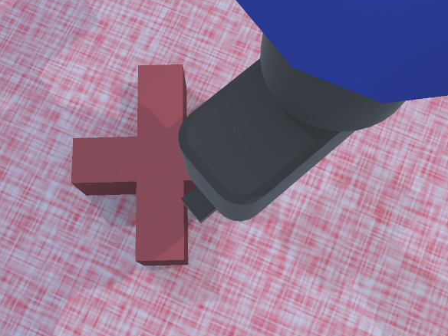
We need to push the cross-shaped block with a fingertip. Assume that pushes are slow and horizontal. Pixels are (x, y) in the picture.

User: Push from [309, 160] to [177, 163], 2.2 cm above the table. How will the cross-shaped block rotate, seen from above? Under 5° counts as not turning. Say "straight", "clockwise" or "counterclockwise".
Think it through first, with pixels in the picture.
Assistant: In the picture, it goes mostly left.
The center of mass is at [163, 165].
The push's line passes through the center of mass.
Pushing left, through the center of mass, slides it with almost no turn.
Answer: straight
